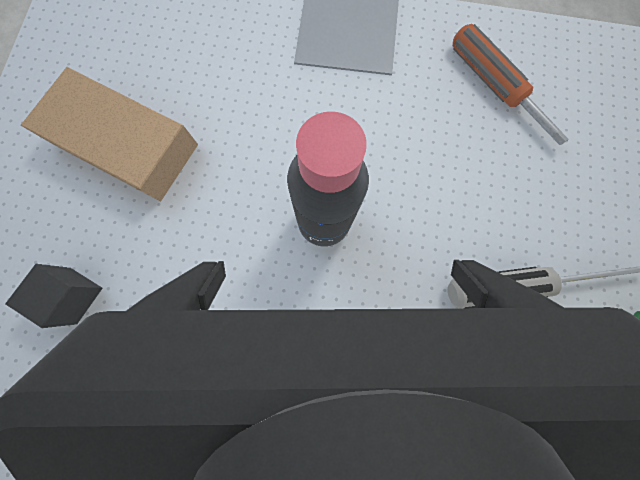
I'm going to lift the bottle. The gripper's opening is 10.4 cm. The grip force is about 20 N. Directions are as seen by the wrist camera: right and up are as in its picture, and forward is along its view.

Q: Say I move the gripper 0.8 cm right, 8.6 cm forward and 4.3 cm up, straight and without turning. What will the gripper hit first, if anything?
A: The bottle

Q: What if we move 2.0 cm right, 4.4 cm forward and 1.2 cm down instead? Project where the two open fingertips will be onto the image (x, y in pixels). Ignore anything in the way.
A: (280, 280) and (452, 279)

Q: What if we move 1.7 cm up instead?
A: (225, 230) and (451, 229)

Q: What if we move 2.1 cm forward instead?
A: (237, 264) and (434, 263)

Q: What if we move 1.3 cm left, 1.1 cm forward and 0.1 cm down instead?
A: (206, 268) and (416, 266)
